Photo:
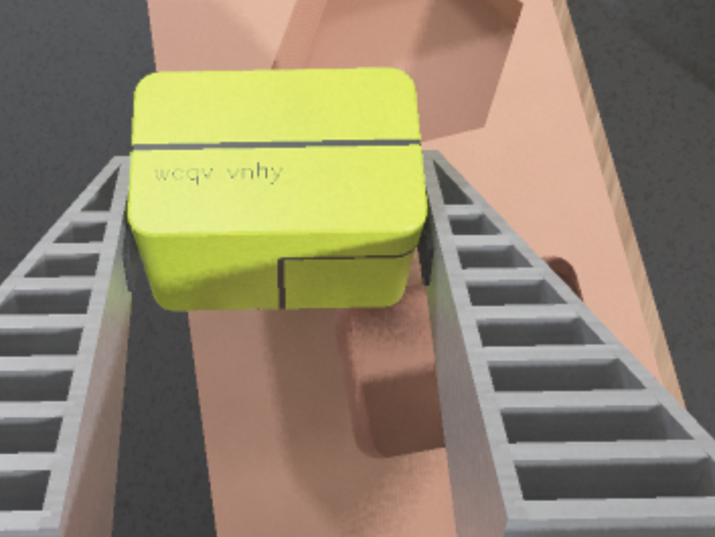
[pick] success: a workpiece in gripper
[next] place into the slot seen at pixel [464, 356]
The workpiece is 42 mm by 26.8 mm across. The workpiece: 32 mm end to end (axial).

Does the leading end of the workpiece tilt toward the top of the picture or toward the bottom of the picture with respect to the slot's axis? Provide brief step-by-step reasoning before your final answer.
Leading end at [277, 234]
30 mm back along its center line: [276, 153]
If it were straight, that would be at [221, 193]
The difference has a component of 38.5 px toward the top of the picture
At about 6.63 px/mm, that's 38.5 / 6.63 = 5.8 mm
Its tail end leans asin(5.8 / 30) = 11° that way, so its leading end points toward the bottom of the picture
So: Down
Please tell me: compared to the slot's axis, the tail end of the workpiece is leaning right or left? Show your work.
Leading end at [277, 234]
30 mm back along its center line: [276, 153]
If it were straight, that would be at [221, 193]
The difference has a component of 50.8 px right
At about 6.58 px/mm, that's 50.8 / 6.58 = 7.7 mm
Its tail end leans asin(7.7 / 30) = 15° that way, so its leading end points left
So: Right
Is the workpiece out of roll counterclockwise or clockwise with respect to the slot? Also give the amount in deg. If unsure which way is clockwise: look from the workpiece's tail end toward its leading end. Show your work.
Across its leading end, its midline runs from [155, 236] to [399, 232]
Matched to the slot, that would run from [155, 250] to [397, 218]
So it's rolled about 7° clockwise
So: Clockwise, 7°
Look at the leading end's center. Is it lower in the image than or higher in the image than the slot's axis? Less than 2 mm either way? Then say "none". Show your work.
Leading end at [277, 234], slot at [464, 356]
Gap along the axis ≈ 13.0 mm
Pushed straight in, it lands at [296, 248]
Its miss has a component of 114.5 px toward the top of the picture
Scale that way ≈ 5.7 px/mm
Offset = 114.5 / 5.7 = 20.1 mm
So: Higher
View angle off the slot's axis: 8°
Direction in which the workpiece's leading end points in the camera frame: [0.01, 0.49, 0.87]
